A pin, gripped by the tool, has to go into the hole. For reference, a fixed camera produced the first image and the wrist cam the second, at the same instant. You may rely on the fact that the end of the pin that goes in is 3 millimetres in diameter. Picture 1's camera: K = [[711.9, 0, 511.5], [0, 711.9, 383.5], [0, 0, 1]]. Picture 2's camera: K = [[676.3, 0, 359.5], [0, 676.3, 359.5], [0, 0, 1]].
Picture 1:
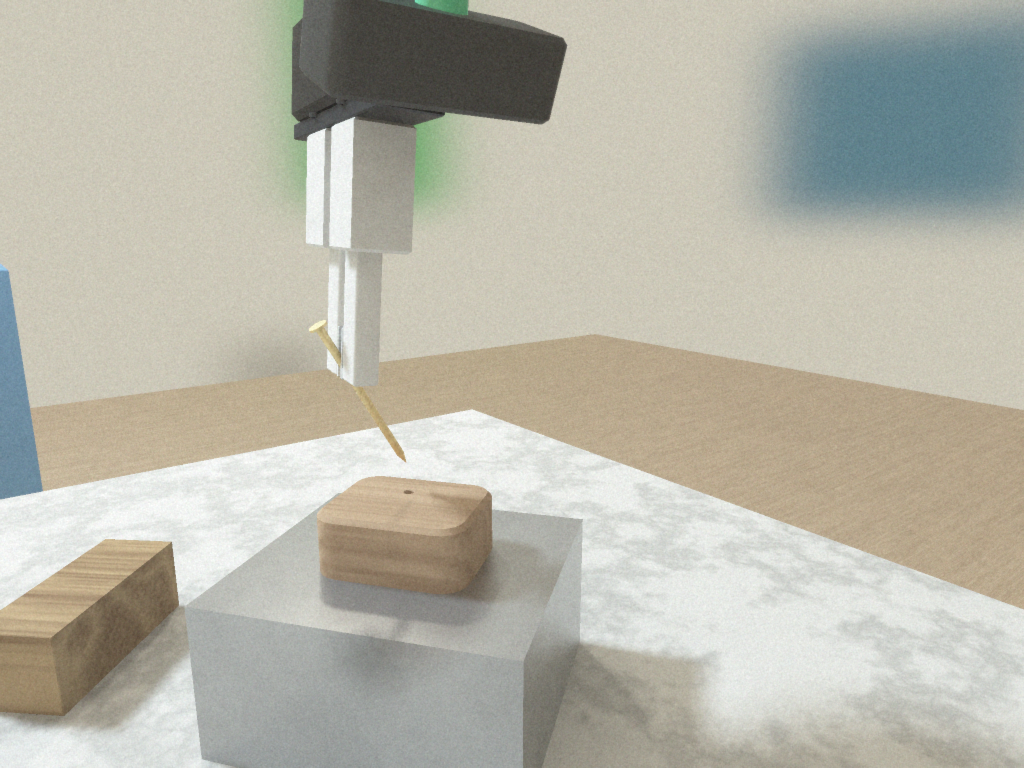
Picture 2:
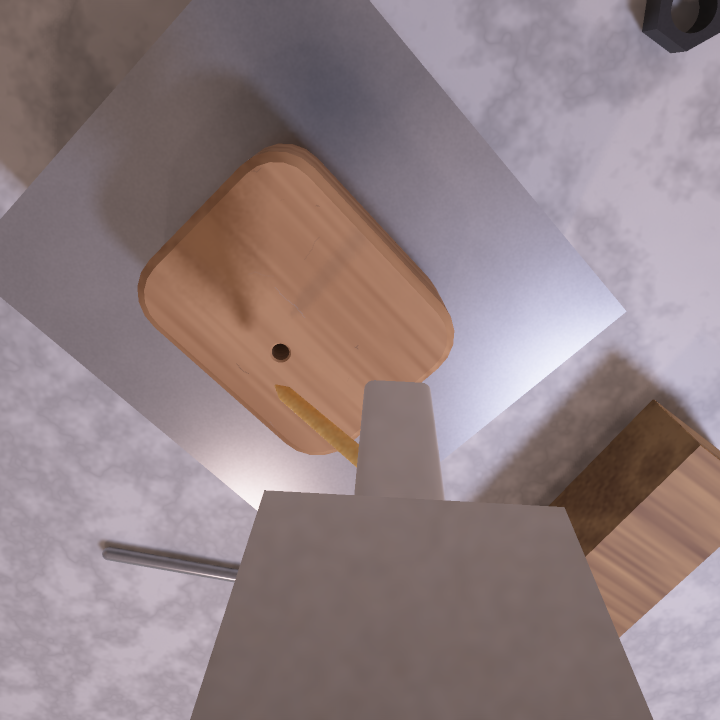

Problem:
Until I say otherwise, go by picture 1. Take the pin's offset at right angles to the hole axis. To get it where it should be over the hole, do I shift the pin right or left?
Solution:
right
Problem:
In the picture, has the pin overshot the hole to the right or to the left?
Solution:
It has overshot to the left.
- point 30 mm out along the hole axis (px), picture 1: (406, 417)
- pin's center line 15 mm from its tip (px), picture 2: (310, 415)
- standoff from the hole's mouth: 0.011 m
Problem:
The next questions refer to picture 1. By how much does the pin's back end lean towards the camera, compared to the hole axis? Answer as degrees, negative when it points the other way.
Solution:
11
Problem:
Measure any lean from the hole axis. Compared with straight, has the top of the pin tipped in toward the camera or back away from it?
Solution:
It has tipped 11 degrees in toward the camera.
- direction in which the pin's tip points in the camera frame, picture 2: [-0.52, -0.33, 0.79]
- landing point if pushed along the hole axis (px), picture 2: (280, 363)
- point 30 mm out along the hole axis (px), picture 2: (266, 415)
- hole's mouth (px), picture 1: (409, 491)
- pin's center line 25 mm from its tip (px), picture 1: (373, 412)
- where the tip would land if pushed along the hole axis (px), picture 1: (406, 489)
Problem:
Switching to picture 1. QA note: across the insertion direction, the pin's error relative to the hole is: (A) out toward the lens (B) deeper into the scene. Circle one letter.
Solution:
B
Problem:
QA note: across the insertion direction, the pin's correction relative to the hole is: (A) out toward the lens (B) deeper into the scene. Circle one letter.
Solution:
A
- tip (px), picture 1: (406, 462)
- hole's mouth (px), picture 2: (280, 352)
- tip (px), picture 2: (275, 385)
